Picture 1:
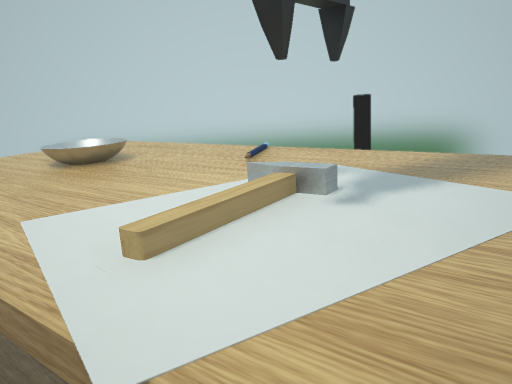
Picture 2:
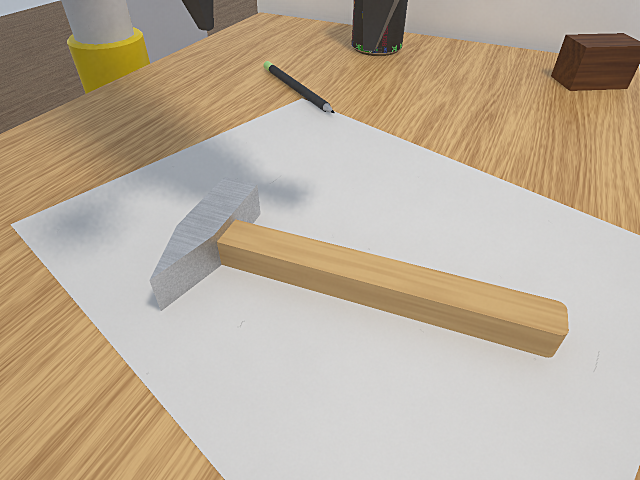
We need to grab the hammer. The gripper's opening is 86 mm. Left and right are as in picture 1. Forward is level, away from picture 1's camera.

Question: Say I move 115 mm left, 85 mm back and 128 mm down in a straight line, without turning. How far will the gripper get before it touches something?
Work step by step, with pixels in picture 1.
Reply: Path of the gripper's tip: (310, 60) to (167, 254)
Height above the table: 120 mm to -9 mm
After 152 mm, a finger hits the hammer at (159, 225).
Answer: About 152 mm
